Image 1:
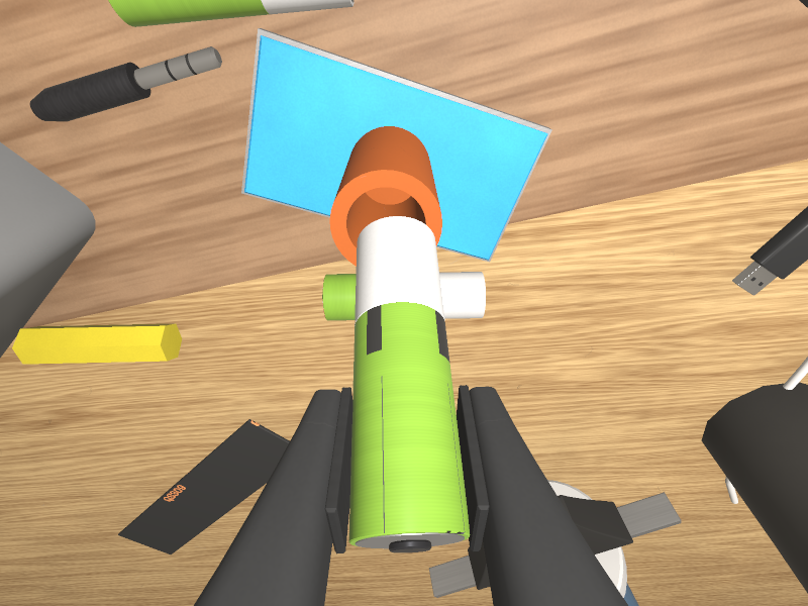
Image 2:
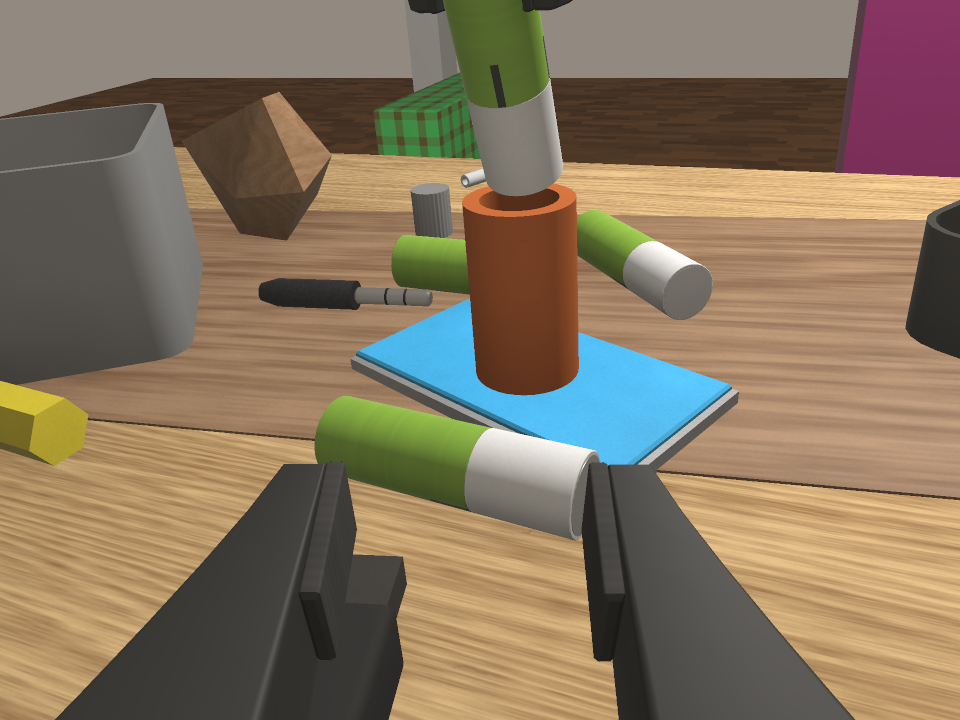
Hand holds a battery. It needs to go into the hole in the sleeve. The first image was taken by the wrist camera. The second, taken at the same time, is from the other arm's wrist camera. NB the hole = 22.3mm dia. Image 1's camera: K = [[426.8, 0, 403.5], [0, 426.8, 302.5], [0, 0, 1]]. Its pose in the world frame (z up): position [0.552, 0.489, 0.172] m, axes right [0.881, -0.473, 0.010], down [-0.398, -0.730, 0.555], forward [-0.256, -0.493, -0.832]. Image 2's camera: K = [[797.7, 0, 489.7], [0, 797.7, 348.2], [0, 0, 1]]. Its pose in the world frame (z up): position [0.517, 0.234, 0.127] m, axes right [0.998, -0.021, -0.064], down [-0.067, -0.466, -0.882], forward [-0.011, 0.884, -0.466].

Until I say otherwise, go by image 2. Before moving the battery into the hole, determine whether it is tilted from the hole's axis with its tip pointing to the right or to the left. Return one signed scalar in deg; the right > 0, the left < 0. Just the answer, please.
7
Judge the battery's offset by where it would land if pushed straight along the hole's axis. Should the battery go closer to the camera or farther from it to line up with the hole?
Farther
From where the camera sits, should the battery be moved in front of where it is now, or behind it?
behind
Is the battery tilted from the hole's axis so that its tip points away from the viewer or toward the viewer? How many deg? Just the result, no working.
20° away
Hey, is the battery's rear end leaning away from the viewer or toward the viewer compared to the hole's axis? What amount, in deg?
20° toward
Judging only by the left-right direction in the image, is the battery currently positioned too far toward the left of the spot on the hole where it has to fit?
No
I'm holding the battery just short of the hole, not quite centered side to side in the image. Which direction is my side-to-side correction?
Leftward.
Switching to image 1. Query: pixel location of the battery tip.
[396, 244]
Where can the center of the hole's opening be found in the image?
[386, 226]
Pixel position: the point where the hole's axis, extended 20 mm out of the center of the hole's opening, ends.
[384, 259]
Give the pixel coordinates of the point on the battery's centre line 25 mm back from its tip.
[399, 323]
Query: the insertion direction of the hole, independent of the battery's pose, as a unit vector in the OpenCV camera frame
[-0.01, -0.56, 0.83]
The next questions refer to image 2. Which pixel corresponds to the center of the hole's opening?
[519, 198]
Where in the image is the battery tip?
[524, 172]
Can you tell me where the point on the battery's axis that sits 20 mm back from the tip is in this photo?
[511, 107]
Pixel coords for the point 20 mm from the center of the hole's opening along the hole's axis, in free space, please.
[515, 124]
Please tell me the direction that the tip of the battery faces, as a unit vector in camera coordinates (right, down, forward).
[0.19, 0.66, 0.73]
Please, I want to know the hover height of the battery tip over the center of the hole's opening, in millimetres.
7.8
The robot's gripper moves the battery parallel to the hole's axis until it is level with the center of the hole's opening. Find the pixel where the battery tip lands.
[525, 200]
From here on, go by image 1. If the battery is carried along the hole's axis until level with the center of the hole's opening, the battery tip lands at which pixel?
[396, 232]
